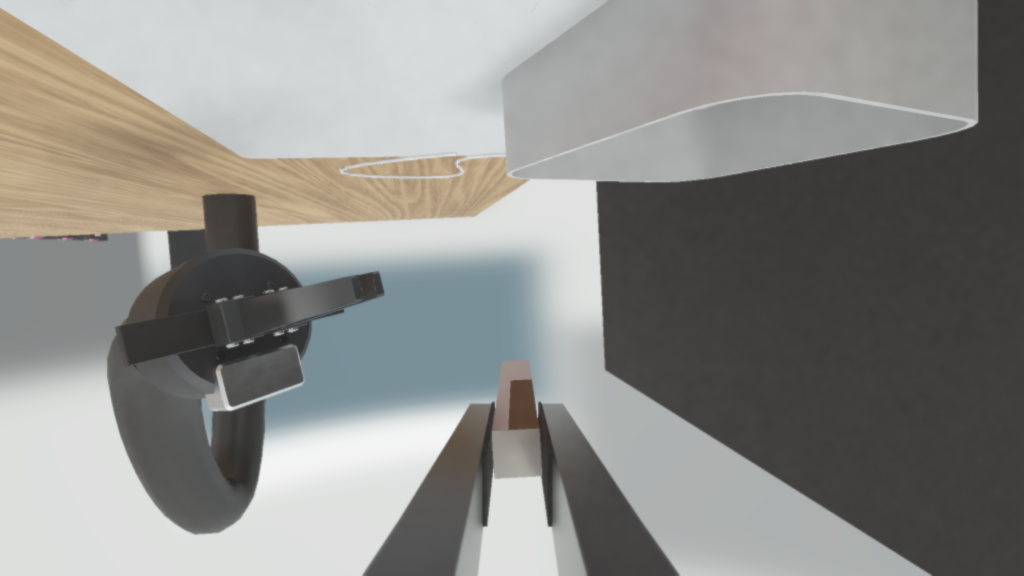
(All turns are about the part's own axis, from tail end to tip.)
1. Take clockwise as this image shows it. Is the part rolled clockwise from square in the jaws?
no
